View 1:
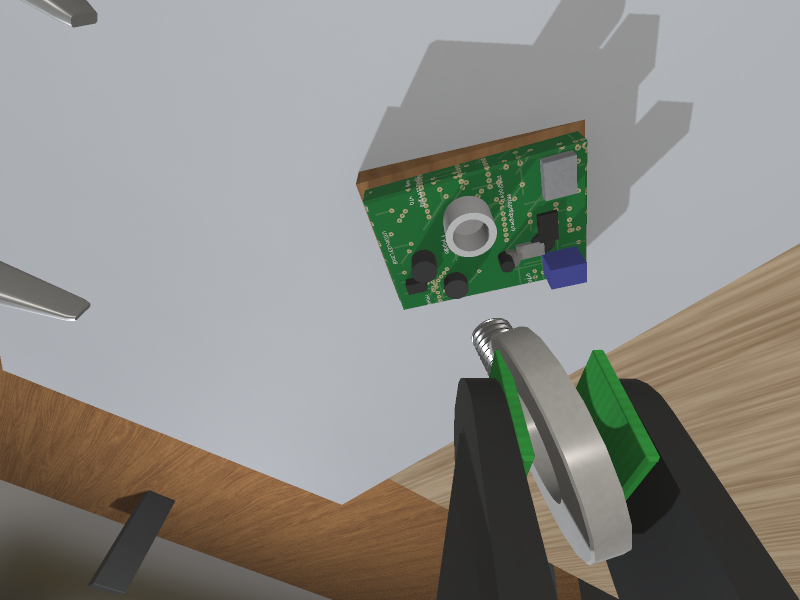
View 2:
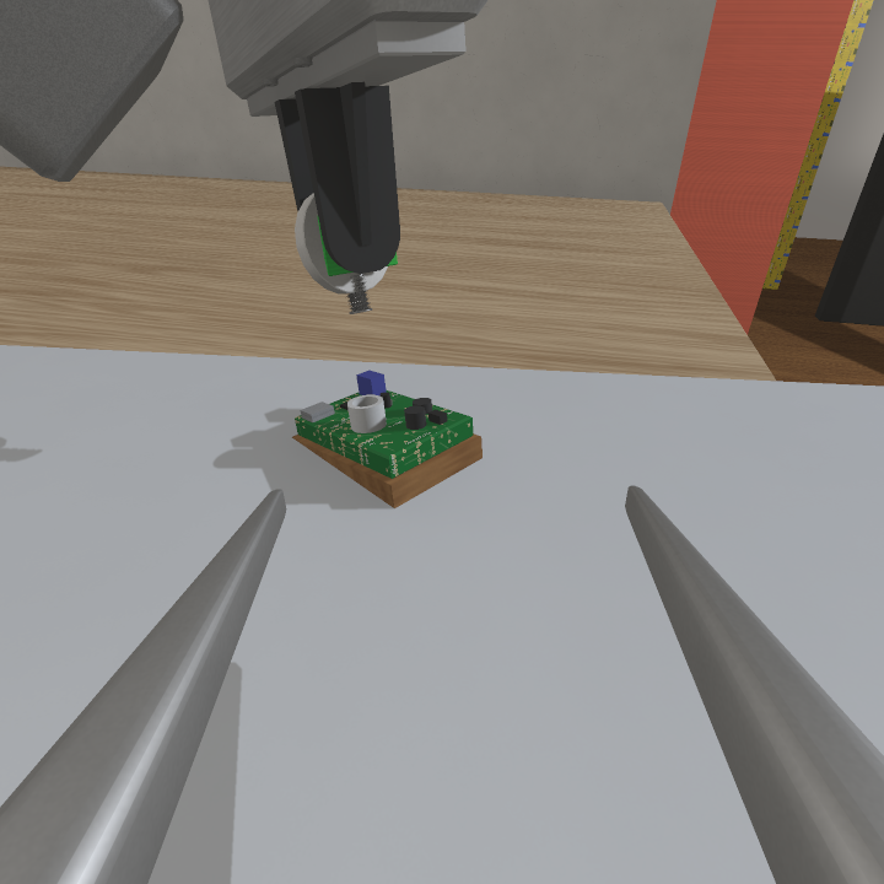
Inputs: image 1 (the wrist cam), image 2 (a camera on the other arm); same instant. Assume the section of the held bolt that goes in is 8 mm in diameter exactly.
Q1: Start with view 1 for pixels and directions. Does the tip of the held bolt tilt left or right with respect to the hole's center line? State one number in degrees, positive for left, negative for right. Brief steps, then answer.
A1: Tip at (490, 332)
30 mm back along its center line: (574, 486)
If it were straight, that would be at (529, 490)
The difference has a component of 45.9 px right
At about 7.81 px/mm, that's 45.9 / 7.81 = 5.9 mm
Its tail end leans asin(5.9 / 30) = 11° that way, so its tip points left
Final answer: 11
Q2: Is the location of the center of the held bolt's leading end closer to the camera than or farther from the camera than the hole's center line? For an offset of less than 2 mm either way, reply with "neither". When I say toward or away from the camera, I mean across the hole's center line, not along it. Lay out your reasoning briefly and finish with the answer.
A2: View 1: tip at (490, 332), hole at (471, 235)
View 2: tip at (361, 312), hole at (365, 401)
Let g be the gap along the axis, d the offset away from view 1's camera, and s the offset to the right in view 1
s ≈ -1.0 mm
In view 1 it looks 18.6 mm out along the axis: 0.53 g + 0.85 d + 0.01 s = 18.6
In view 2 it looks 28.6 mm out along the axis: 0.93 g + 0.22 d + 0.29 s = 28.6
Solving: g = 30.4 mm, d = 3.0 mm
Final answer: farther
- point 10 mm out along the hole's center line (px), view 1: (477, 258)
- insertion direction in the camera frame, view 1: [0.01, -0.64, 0.77]
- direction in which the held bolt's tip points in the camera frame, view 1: [-0.20, -0.62, 0.76]
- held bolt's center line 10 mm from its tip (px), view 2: (354, 280)
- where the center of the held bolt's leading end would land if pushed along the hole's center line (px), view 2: (373, 399)
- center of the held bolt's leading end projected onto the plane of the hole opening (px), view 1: (469, 247)
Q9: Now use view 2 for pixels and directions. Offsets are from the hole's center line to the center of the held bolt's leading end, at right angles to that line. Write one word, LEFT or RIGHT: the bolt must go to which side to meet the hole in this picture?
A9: LEFT
